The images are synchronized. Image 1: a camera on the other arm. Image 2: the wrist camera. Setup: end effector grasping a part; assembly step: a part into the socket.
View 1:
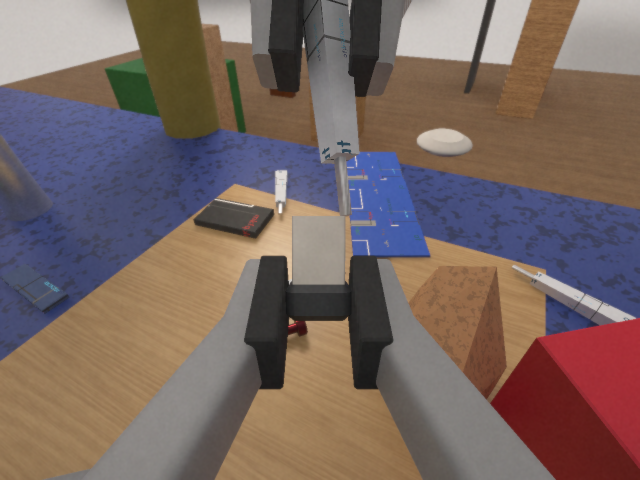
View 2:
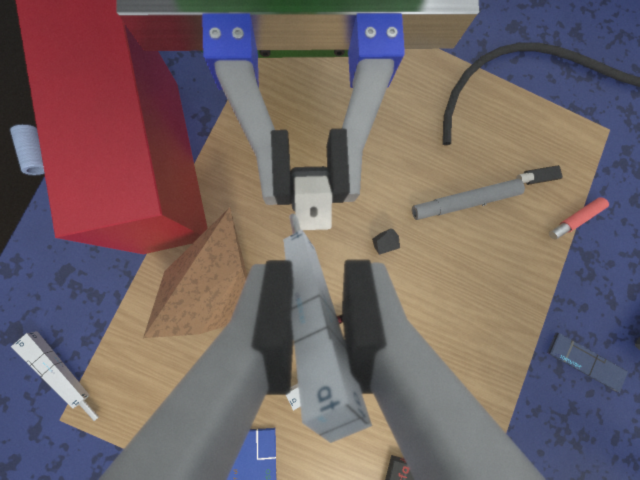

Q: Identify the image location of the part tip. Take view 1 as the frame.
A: [345, 215]
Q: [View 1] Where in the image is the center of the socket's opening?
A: [318, 217]
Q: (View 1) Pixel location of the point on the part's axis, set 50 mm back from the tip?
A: [325, 24]
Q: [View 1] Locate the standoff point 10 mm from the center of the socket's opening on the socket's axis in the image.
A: [318, 176]
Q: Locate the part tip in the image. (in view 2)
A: [293, 217]
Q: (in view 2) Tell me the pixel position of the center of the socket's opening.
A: [313, 212]
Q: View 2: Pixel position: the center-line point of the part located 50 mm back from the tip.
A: [320, 338]
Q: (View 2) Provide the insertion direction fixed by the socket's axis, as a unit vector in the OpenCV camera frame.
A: [-0.07, -0.53, 0.85]
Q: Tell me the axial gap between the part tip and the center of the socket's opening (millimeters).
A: 0.4 mm
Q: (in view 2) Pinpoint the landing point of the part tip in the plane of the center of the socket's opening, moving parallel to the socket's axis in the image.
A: [293, 217]
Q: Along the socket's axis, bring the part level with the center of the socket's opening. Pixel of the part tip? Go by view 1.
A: [345, 217]
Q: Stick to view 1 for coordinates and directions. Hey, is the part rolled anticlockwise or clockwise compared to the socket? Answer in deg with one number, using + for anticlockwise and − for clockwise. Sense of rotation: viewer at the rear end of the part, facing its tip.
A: 27
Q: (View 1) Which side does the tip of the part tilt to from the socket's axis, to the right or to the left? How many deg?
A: right, 6 deg
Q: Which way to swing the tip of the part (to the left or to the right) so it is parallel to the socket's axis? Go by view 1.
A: left
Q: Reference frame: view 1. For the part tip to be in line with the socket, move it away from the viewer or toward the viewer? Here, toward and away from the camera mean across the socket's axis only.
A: toward
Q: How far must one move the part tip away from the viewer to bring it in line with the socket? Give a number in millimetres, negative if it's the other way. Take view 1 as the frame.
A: -1.9
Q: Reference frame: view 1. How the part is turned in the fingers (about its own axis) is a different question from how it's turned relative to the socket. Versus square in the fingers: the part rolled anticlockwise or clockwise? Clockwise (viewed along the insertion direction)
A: anticlockwise
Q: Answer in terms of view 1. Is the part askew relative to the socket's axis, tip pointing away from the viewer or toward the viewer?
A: toward
